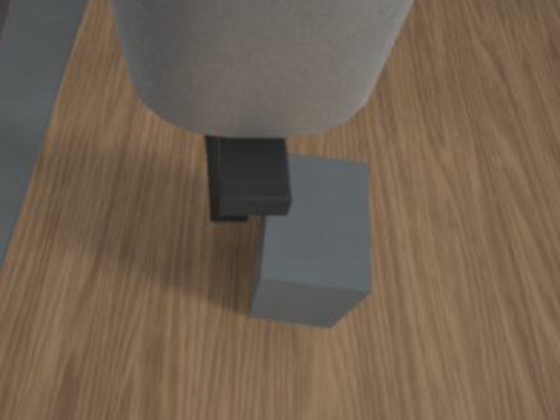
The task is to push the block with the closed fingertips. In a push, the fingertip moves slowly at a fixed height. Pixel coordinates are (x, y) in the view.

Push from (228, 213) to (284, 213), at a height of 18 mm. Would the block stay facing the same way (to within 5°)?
No.
